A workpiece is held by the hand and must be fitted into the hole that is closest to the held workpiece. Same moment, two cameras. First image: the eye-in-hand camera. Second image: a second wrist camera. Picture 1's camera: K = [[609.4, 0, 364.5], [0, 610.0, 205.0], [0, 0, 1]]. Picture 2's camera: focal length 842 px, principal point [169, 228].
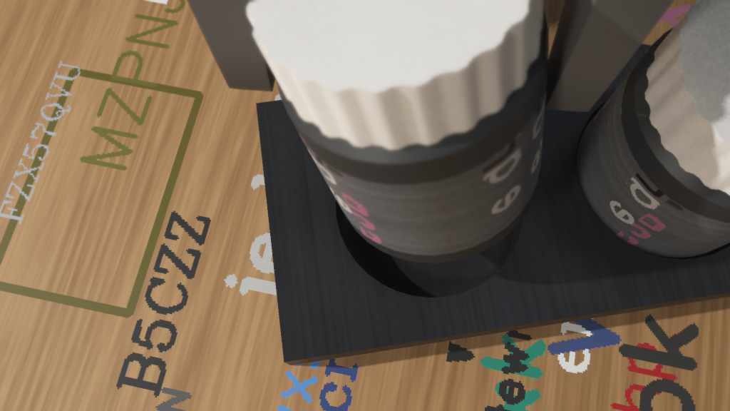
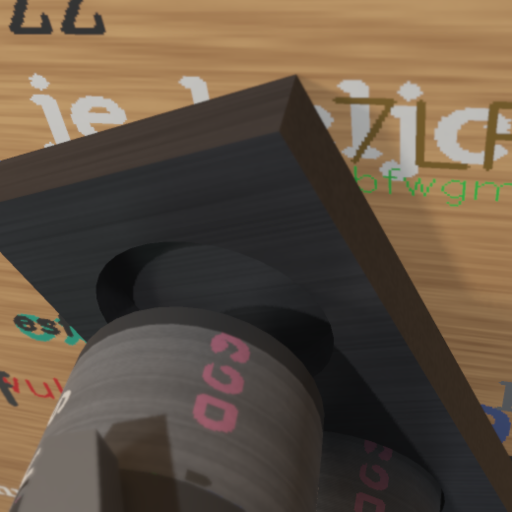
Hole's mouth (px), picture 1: [429, 204]
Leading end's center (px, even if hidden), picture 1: [436, 173]
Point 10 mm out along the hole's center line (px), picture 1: [433, 188]
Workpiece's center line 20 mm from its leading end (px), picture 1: [422, 115]
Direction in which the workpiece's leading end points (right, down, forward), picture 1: [0.22, 0.44, 0.87]
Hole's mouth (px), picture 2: [211, 323]
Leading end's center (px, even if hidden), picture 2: [197, 397]
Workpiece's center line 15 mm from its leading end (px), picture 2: [178, 472]
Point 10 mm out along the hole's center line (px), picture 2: [195, 373]
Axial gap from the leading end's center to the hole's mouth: 14.3 mm
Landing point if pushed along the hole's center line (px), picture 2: [220, 323]
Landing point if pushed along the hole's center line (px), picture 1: [429, 196]
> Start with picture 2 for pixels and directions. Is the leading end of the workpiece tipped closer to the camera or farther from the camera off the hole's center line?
Farther
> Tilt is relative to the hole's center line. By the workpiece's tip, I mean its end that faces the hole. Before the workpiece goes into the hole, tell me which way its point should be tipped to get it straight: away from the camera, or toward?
Toward
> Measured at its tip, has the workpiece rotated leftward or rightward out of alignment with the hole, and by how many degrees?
Leftward, 1.6°
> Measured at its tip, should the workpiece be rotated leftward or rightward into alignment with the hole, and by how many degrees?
Rightward, 1.6°
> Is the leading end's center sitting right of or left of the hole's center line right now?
Right
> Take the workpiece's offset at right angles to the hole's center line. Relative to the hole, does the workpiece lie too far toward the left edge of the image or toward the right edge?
It lies too far toward the right edge.
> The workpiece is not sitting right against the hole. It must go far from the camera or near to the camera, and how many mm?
Far from the camera, by 0.8 mm.
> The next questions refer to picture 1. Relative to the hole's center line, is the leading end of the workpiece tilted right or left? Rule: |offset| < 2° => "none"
Right
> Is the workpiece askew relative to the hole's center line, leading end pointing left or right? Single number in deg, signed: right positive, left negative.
14.6
